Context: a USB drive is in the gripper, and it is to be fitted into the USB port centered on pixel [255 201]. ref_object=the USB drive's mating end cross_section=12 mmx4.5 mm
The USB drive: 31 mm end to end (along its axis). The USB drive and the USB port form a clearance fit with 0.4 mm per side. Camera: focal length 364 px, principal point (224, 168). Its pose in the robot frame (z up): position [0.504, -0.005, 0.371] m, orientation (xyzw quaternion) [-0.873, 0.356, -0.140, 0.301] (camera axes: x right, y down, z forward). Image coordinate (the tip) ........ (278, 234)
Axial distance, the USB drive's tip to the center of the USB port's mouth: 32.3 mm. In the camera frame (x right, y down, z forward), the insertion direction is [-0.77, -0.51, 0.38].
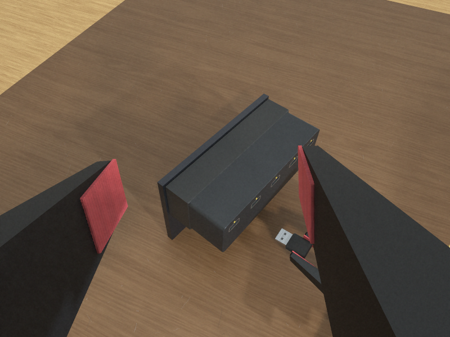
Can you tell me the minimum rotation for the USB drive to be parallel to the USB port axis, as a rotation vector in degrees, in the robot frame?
[7, 1, -2]

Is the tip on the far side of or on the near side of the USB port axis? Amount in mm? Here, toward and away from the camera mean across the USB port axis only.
Unclear from this view: somewhere between 6.0 mm to the far side and 21.0 mm to the far side. A closer look or another angle would help.

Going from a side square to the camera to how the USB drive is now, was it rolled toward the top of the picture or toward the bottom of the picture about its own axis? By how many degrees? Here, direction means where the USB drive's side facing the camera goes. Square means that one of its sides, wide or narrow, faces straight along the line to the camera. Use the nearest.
Unclear from this view: somewhere between 38.0° up and 2.0° up. I'd look again from closer, or from another side.

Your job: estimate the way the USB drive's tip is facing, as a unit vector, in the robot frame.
[-0.13, 0.98, -0.12]

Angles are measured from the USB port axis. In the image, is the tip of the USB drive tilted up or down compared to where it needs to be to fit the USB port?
down

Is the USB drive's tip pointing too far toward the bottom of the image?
Yes

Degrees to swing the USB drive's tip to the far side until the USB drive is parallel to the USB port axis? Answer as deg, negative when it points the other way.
-5.1

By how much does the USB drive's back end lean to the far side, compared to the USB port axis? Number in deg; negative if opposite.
-5.1

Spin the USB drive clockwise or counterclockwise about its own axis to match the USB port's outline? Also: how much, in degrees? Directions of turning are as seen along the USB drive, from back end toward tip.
Hard to tell from this view: probably between 41.0° clockwise and 5.0° clockwise. I'd look again from closer, or from another side.

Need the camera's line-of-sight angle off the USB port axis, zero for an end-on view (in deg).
74.5°

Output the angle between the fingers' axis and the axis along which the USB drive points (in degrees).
7.7°

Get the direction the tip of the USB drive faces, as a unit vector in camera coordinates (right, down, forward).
[-0.79, -0.41, 0.46]

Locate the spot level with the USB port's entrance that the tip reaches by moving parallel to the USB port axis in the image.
(250, 214)

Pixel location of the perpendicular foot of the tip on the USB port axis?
(284, 221)

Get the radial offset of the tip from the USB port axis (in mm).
15.8 mm
